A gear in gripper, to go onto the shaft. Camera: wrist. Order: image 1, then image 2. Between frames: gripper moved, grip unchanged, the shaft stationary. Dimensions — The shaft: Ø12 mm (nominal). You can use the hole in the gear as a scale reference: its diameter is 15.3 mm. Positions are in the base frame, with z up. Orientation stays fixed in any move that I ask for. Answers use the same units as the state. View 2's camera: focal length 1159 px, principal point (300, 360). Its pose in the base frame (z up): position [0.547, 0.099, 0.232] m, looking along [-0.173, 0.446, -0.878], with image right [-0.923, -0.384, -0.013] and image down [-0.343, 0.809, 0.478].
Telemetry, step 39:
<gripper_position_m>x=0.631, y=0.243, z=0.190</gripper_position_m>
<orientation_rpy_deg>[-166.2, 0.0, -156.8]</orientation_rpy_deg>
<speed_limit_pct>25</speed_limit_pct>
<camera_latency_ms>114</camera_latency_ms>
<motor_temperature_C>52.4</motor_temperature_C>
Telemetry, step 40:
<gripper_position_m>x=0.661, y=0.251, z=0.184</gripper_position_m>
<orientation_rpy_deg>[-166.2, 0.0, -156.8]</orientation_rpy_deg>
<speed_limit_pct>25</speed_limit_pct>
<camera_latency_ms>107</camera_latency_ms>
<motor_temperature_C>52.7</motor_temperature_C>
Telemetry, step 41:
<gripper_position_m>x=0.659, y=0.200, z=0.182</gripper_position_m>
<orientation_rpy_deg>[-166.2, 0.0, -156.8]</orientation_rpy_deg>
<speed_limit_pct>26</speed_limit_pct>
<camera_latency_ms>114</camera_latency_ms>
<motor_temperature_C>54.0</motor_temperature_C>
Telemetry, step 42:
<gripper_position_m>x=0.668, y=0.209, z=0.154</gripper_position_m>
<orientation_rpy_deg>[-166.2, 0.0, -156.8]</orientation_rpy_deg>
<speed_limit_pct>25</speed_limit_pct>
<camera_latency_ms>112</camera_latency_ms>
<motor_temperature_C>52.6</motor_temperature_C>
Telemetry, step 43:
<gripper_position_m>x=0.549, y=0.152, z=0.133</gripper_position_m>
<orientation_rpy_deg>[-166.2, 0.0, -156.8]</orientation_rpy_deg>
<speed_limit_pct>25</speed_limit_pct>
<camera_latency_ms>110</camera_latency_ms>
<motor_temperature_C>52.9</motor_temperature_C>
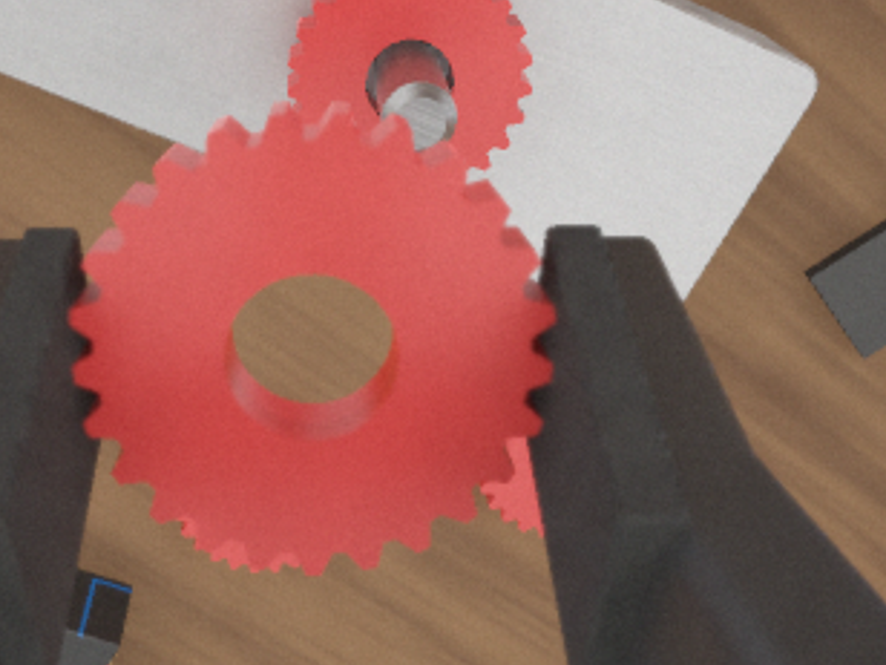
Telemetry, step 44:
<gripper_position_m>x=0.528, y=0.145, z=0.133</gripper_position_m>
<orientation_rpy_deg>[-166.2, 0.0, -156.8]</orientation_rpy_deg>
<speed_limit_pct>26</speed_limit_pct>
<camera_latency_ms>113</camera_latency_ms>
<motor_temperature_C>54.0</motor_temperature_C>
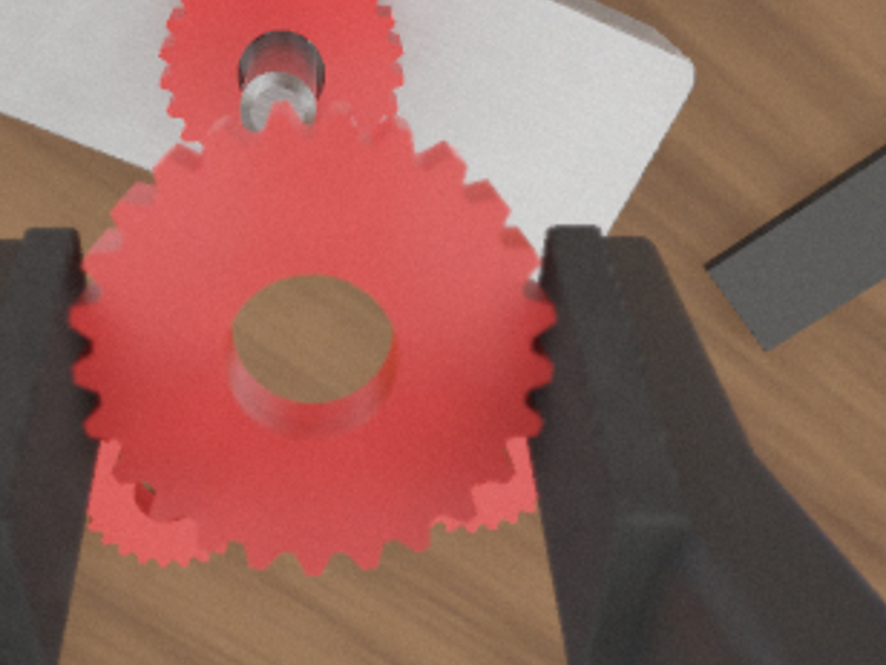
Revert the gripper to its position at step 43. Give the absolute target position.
x=0.549, y=0.152, z=0.133
